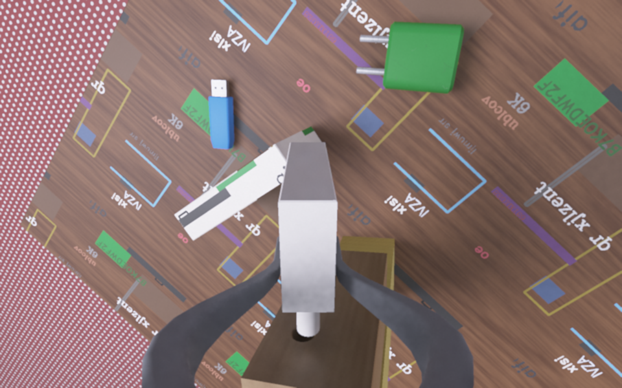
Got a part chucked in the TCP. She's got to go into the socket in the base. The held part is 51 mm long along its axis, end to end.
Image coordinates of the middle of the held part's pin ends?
[308, 286]
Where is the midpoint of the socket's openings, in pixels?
[319, 295]
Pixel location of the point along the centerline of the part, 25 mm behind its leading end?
[307, 230]
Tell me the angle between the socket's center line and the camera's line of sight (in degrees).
56
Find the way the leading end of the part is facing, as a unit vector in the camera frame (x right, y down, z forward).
[0.00, 0.93, 0.37]
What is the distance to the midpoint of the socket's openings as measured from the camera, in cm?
14.9 cm
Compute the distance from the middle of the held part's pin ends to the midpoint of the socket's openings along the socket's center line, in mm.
5.8
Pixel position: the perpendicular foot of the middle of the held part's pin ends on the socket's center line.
[318, 282]
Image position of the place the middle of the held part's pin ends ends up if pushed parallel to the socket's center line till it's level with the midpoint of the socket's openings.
[308, 299]
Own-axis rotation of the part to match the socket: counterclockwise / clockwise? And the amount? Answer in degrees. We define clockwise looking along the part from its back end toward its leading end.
15 degrees clockwise
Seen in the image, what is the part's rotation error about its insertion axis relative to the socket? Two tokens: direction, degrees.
anticlockwise 15
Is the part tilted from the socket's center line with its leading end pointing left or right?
left
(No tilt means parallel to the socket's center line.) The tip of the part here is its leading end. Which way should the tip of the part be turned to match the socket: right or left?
Right
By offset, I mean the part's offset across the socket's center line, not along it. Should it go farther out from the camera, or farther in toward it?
Farther out from the camera, 2.5 mm.
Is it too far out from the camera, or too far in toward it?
Too far in toward the camera, 2.5 mm.
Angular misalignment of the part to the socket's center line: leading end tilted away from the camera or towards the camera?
away
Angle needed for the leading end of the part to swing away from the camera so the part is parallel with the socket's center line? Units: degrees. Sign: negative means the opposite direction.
-4
